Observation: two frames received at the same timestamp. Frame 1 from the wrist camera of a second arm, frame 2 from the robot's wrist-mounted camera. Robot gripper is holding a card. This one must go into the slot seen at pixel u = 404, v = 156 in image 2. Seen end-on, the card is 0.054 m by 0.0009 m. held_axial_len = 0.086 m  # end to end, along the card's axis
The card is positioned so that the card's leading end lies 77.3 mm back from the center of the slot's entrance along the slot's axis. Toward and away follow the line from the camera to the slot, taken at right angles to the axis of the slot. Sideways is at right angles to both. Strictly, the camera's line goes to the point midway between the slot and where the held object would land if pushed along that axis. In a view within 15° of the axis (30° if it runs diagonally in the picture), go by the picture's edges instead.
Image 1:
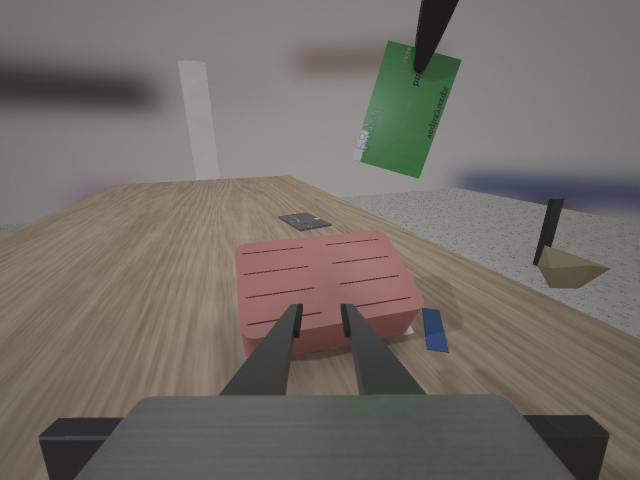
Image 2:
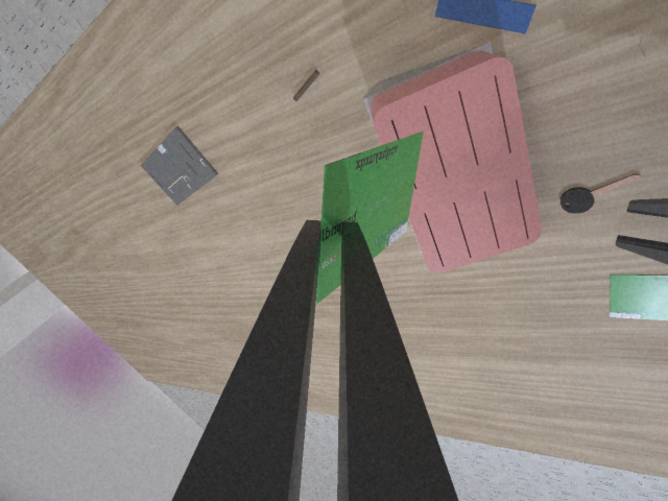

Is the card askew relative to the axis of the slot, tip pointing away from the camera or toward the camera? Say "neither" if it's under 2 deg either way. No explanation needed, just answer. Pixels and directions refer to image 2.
away

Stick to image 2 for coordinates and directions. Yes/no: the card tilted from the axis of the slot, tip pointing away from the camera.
yes

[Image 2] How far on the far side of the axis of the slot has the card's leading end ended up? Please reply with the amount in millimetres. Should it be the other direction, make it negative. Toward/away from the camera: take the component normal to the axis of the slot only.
-13

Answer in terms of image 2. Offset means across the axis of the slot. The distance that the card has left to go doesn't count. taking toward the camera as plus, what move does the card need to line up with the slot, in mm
-13 mm

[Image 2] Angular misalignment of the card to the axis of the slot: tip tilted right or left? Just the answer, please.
right

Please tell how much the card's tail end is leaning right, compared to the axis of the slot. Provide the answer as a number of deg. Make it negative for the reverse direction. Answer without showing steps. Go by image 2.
-25.1

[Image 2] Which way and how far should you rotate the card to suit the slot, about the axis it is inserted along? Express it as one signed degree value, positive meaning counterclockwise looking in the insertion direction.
+26.5°

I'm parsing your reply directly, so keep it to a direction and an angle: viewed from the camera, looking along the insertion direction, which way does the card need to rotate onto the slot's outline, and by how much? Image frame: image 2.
counterclockwise 26.5°

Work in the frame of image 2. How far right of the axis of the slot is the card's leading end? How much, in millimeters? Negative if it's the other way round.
-1
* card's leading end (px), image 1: (385, 169)
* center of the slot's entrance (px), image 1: (353, 241)
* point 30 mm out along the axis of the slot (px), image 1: (359, 218)
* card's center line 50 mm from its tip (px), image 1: (407, 102)
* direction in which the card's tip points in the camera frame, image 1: [-0.27, 0.94, 0.22]
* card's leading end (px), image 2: (413, 184)
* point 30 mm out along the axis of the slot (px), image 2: (410, 171)
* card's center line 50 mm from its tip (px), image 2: (368, 211)
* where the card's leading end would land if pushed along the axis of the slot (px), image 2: (396, 140)
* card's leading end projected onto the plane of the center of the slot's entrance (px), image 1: (364, 239)

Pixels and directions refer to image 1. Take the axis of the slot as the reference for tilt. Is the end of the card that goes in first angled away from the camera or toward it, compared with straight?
toward

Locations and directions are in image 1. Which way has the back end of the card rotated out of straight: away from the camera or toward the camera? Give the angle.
Away from the camera, 32.1°
